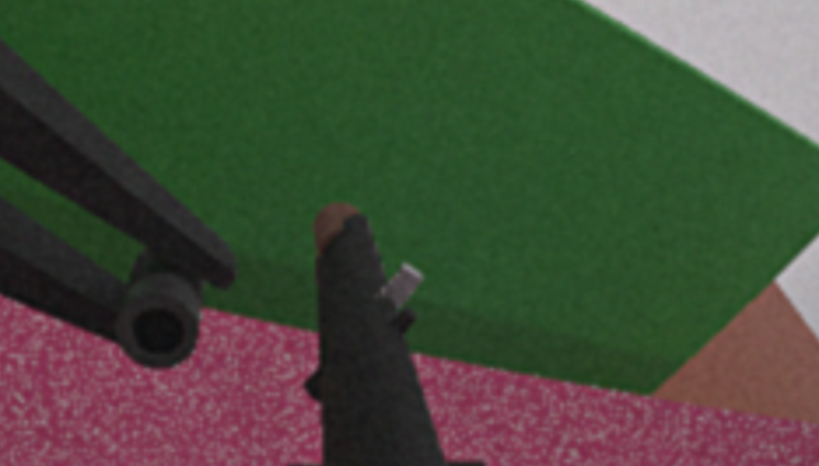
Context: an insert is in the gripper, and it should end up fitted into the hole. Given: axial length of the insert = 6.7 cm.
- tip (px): [338, 224]
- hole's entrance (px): [157, 332]
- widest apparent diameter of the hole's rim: 51 px
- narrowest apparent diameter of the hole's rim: 46 px
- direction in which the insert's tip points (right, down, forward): [-0.02, -0.28, 0.96]
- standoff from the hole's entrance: 1 mm
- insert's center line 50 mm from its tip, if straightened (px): [375, 390]
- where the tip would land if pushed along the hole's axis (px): [338, 221]

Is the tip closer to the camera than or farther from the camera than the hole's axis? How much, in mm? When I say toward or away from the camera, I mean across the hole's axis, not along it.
closer, 17 mm

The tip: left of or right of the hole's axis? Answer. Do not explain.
right

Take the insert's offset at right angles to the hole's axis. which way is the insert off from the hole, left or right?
right

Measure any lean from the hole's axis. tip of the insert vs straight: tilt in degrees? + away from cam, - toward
-6°

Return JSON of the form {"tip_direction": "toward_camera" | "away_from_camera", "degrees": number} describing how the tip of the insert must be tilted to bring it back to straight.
{"tip_direction": "away_from_camera", "degrees": 6}

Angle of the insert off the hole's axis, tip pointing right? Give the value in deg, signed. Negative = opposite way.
0

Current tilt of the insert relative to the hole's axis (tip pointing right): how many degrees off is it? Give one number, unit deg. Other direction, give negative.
0
